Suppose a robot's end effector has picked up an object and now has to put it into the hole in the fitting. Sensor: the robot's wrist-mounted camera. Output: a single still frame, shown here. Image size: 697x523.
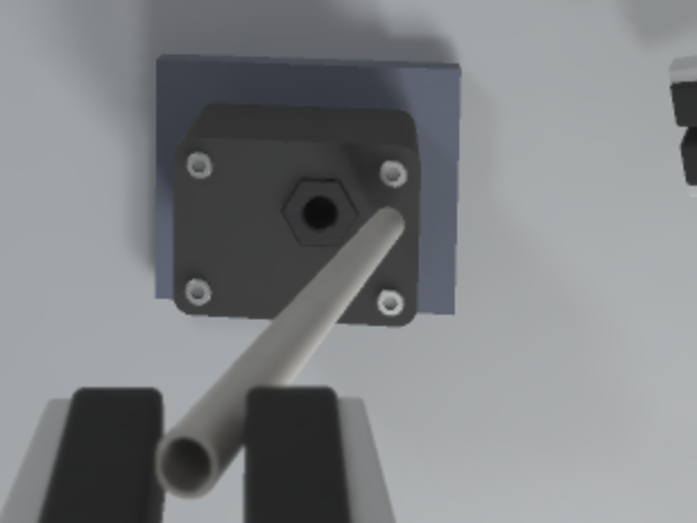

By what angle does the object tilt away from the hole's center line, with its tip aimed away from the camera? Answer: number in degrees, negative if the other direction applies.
7.5
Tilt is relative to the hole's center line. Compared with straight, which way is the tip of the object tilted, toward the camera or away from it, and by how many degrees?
Away from the camera, 7.5°
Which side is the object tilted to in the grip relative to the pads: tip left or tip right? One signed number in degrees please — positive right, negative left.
13.1
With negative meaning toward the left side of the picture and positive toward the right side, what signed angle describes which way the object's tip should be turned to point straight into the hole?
-8.4°
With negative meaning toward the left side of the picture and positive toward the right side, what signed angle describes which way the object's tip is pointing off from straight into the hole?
+8.4°
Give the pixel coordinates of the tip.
(388, 223)
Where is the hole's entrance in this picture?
(319, 213)
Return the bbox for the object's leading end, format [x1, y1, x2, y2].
[372, 207, 404, 239]
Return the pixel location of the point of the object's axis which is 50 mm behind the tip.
(347, 272)
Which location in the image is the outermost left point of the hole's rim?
(303, 212)
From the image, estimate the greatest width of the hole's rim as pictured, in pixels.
33 px
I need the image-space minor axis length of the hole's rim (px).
32 px
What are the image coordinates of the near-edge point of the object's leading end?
(389, 207)
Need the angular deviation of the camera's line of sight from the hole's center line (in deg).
17.0°
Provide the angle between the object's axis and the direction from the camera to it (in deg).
11.8°
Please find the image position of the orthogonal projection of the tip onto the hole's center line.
(318, 220)
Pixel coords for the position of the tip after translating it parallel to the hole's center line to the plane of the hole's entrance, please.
(388, 217)
